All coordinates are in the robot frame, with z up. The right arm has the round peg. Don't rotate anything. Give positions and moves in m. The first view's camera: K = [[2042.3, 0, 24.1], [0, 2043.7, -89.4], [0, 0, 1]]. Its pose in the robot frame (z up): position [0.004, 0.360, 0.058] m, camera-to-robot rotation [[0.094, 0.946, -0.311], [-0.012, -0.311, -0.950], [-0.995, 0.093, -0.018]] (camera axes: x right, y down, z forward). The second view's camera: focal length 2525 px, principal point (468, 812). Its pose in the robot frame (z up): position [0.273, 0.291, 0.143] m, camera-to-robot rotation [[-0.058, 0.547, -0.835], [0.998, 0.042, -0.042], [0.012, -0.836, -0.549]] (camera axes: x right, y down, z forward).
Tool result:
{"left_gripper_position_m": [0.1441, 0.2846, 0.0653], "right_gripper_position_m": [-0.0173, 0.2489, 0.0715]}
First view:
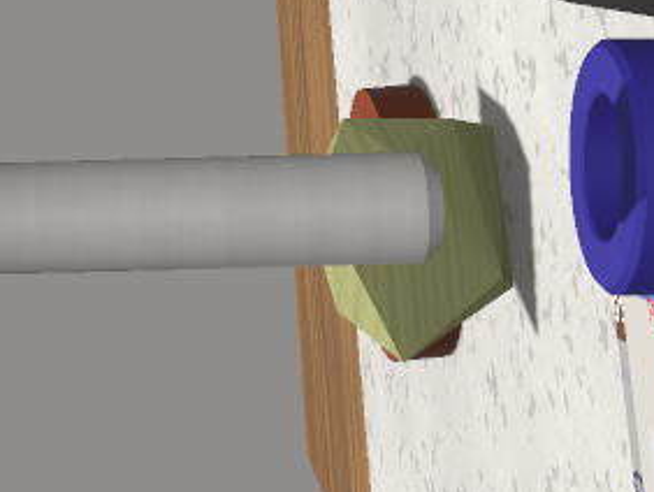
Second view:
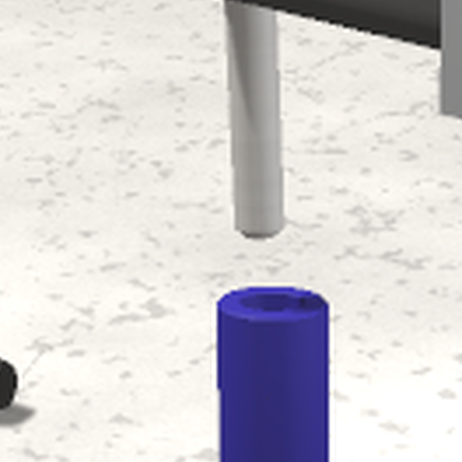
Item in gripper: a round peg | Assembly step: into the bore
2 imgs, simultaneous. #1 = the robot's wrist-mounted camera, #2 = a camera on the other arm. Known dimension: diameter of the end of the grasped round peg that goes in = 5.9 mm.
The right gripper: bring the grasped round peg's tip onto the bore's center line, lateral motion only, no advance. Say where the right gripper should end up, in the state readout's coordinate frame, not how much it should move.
[-0.0192, 0.2501, 0.0713]
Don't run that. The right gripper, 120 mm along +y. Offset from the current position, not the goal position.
[0.0000, 0.1200, 0.0000]
